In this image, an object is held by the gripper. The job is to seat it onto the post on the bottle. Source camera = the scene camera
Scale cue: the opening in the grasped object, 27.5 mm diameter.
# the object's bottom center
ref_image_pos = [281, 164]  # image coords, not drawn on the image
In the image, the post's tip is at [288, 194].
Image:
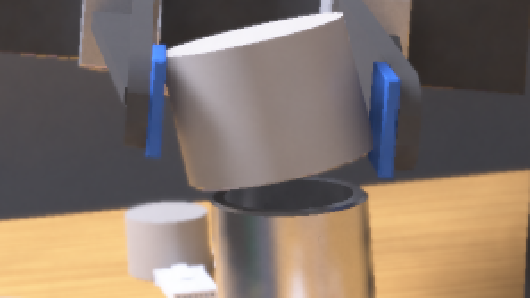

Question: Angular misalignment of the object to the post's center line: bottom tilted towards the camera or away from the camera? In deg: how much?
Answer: Towards, 2°
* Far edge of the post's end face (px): [287, 177]
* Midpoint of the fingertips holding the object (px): [272, 119]
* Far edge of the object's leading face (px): [281, 148]
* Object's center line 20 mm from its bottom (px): [253, 47]
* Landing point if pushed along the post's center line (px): [284, 197]
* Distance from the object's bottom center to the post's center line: 2.2 mm
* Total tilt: 10°
